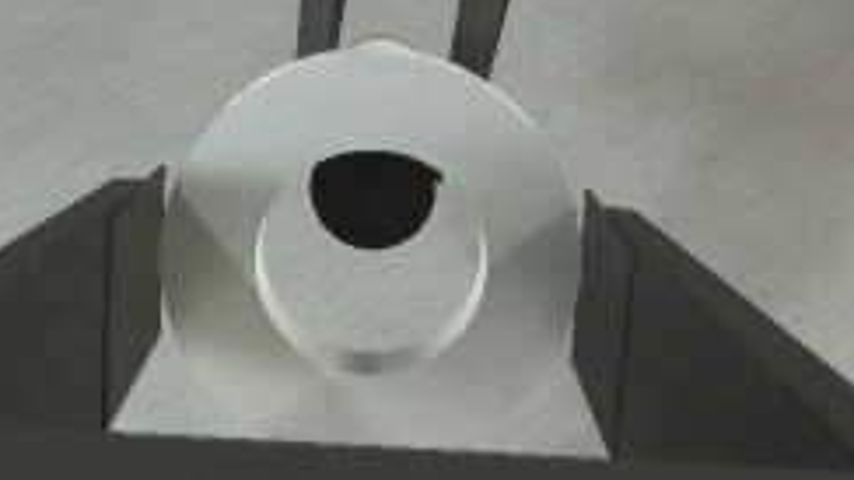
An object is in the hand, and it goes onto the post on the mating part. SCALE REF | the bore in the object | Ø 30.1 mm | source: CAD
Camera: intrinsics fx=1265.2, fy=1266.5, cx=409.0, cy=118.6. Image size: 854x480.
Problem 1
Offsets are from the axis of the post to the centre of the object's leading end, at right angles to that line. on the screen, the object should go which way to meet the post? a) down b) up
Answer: b
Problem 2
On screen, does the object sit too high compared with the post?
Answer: No
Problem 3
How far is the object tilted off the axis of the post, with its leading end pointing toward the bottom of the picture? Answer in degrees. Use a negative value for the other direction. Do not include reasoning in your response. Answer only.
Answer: 0
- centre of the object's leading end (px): (372, 246)
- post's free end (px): (373, 188)
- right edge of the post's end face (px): (436, 188)
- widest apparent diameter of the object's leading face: 401 px
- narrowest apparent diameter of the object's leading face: 388 px
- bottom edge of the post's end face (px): (373, 250)
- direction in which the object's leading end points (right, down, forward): [-0.01, -0.15, 0.99]
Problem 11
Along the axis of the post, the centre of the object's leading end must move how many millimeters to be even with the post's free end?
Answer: Unclear when looking along the axis: probably 0 to 19 mm. A side view would help.
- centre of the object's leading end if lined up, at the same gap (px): (372, 204)
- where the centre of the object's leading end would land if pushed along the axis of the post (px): (373, 228)
